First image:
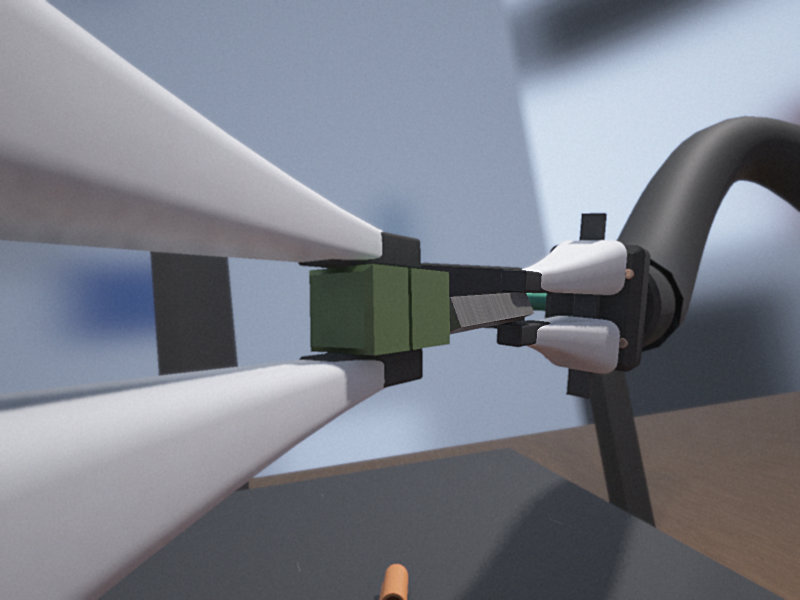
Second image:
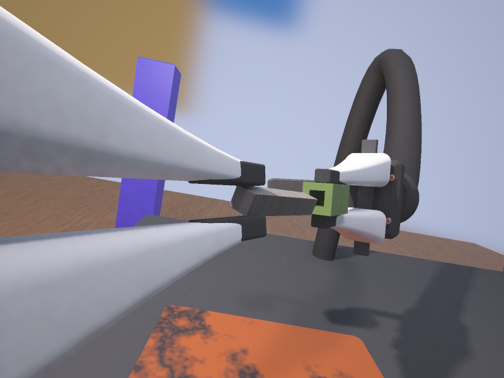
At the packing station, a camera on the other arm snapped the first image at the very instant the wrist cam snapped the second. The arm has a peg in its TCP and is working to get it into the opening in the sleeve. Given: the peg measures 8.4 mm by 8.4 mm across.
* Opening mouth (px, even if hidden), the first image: x=419, y=308
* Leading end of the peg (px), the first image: x=442, y=317
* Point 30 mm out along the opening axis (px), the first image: x=474, y=307
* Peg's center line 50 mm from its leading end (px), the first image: x=514, y=307
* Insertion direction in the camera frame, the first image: [-0.58, 0.00, -0.81]
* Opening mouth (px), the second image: x=316, y=198
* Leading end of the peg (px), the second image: x=307, y=203
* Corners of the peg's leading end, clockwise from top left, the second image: x=303, y=192, x=318, y=199, x=311, y=215, x=297, y=207
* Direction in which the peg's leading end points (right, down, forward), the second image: [0.57, 0.06, 0.82]
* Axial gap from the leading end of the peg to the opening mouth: 11.6 mm
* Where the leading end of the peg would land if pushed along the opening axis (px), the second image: x=316, y=203
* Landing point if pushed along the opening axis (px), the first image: x=418, y=318
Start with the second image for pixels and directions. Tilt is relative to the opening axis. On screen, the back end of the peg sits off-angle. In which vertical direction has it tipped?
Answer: Up
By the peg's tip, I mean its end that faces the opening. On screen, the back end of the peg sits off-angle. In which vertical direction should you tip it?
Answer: Down
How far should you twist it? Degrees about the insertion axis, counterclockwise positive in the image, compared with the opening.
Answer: +20
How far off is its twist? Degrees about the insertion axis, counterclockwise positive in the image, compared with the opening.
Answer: -20
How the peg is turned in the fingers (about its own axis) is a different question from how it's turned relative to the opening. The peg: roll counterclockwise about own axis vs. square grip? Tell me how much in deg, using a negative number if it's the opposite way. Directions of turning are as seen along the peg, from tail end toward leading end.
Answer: -26
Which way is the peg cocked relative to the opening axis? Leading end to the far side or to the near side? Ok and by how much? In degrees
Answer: Far side, 1°
